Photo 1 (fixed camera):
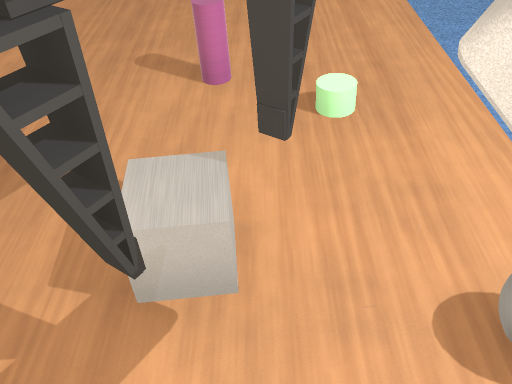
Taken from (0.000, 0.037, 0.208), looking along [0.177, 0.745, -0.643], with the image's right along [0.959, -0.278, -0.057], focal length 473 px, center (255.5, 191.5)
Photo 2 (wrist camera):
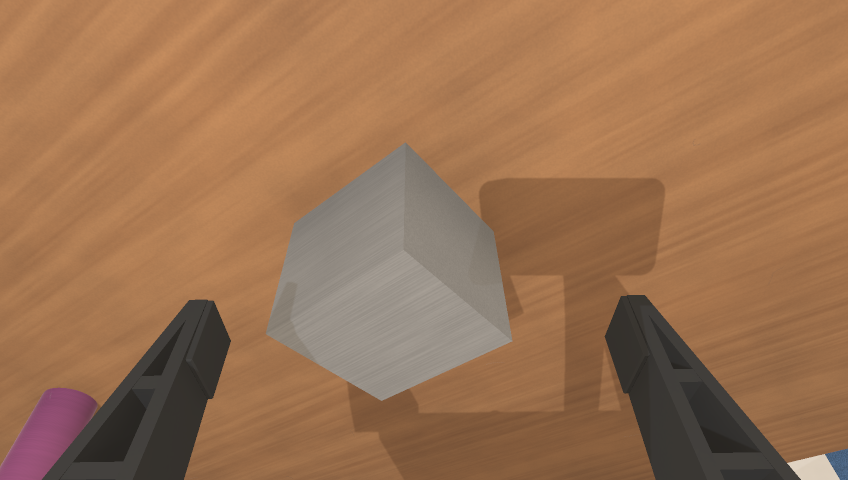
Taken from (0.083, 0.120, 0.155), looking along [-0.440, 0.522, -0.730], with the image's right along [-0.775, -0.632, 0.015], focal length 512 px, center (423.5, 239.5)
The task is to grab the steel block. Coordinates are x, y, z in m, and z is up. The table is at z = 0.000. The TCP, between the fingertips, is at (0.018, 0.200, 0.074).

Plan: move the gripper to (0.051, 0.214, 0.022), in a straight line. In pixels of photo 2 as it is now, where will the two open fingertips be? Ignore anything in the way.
(151, 167) and (465, 164)

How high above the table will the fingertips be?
0.022 m

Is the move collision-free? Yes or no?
Yes

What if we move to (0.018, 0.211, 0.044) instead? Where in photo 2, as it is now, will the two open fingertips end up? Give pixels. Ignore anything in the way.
(237, 259) and (555, 255)

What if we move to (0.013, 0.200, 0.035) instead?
(273, 225) and (586, 222)
